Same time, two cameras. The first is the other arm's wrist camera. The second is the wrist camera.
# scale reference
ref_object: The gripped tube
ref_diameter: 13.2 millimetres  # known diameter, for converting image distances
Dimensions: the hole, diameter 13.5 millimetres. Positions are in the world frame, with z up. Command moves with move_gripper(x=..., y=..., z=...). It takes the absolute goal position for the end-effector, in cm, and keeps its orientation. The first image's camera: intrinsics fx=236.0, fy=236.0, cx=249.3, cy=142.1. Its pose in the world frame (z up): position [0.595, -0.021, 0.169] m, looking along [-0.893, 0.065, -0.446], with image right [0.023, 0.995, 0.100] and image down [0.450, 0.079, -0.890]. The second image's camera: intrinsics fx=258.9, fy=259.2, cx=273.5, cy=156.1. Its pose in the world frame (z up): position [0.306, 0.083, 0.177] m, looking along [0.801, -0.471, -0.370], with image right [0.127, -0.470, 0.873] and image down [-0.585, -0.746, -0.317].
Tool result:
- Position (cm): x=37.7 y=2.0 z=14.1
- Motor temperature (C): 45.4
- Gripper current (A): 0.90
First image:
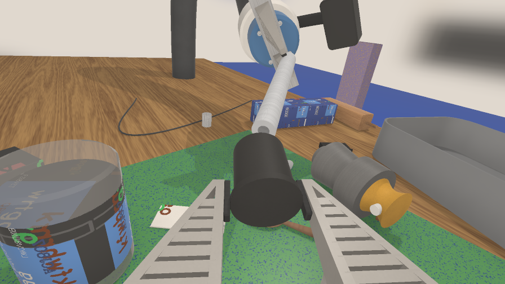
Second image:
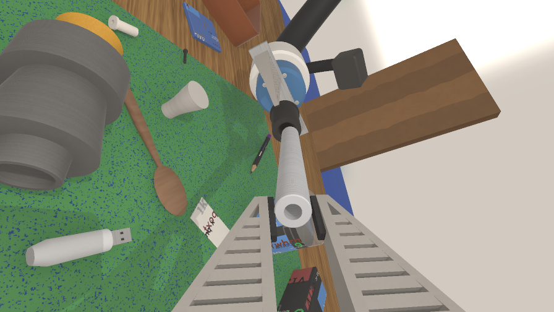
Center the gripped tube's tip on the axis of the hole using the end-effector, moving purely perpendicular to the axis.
move_gripper(x=37.7, y=1.6, z=13.7)
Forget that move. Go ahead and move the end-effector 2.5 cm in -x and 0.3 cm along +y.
move_gripper(x=35.2, y=2.3, z=14.1)
